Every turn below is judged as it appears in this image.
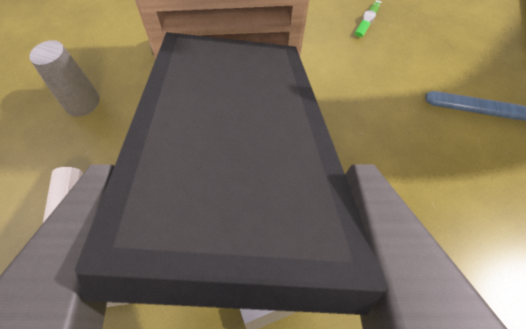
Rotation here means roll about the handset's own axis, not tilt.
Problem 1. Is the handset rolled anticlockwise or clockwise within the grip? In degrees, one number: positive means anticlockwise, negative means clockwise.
-7
